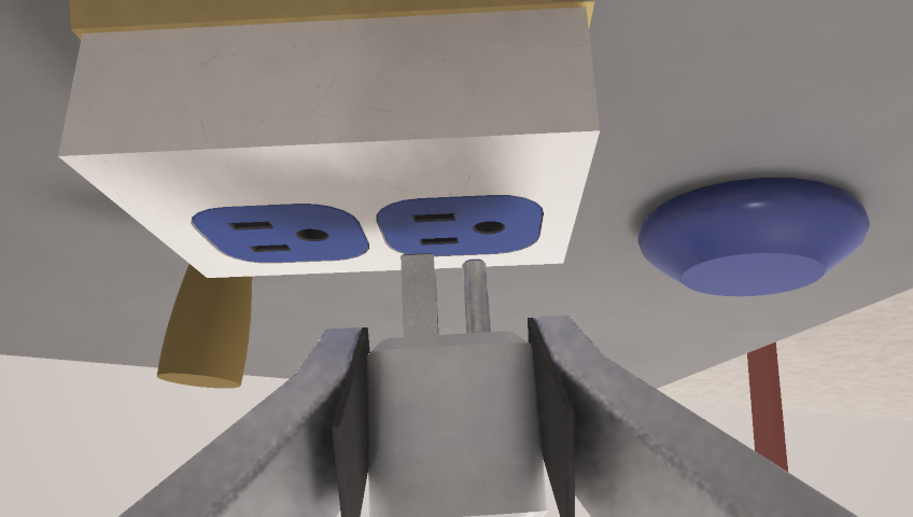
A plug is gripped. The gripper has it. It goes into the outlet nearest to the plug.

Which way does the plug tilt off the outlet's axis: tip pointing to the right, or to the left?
Left

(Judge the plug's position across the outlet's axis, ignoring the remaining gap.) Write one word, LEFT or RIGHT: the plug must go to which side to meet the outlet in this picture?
RIGHT

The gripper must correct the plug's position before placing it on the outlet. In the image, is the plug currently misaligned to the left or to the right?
To the left

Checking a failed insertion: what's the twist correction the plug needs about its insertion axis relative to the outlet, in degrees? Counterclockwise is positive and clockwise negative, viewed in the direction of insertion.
3°

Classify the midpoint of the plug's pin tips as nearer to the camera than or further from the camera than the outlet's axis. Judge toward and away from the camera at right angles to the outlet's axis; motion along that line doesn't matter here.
Nearer

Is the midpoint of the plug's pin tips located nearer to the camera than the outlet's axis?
Yes
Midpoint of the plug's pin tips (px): (444, 263)
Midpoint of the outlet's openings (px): (461, 229)
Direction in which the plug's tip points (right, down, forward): [-0.06, -0.94, 0.33]
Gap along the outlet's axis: 9.2 mm
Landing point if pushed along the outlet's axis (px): (443, 221)
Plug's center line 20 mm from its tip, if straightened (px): (446, 362)
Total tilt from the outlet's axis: 2 deg
